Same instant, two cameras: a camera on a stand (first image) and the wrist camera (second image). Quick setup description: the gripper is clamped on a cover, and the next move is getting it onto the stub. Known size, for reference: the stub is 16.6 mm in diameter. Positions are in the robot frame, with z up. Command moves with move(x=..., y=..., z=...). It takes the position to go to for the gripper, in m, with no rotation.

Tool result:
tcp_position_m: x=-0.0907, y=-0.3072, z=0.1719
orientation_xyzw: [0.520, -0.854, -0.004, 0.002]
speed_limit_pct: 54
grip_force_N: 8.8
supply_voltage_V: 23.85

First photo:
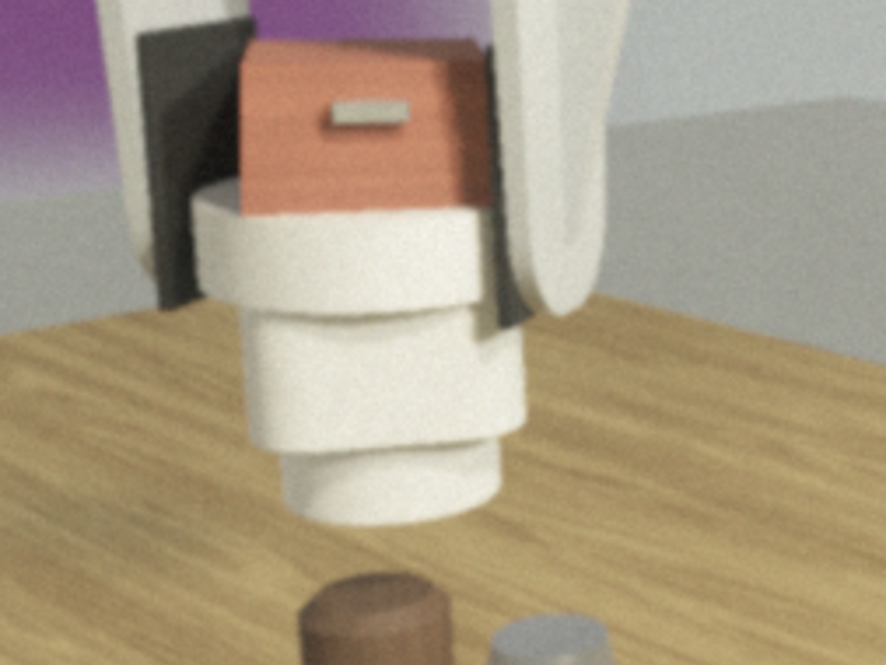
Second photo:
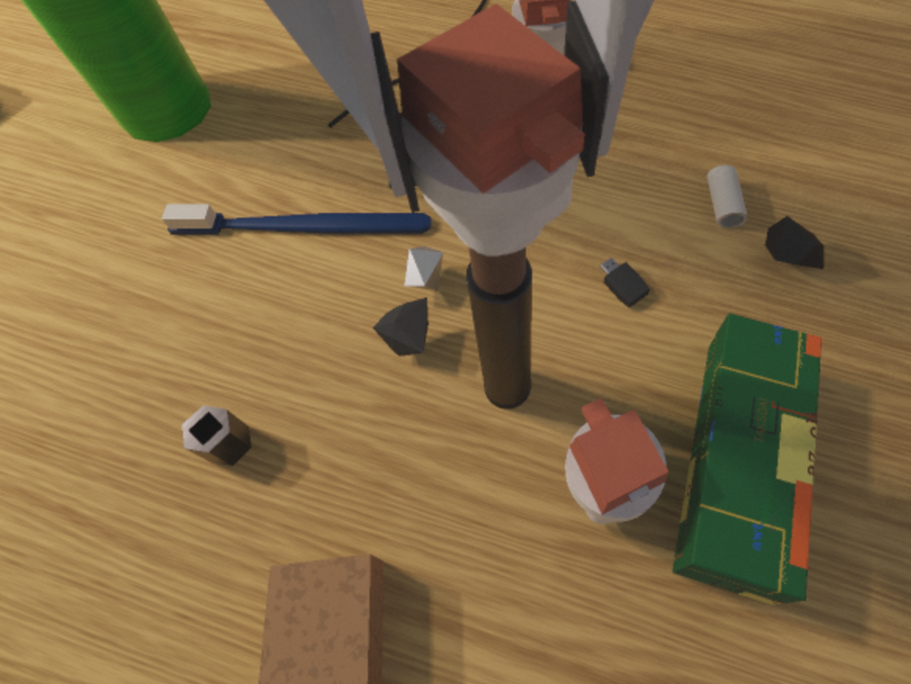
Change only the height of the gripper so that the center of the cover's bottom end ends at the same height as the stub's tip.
move(x=-0.0907, y=-0.3072, z=0.1619)
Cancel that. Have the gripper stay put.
move(x=-0.0907, y=-0.3072, z=0.1719)
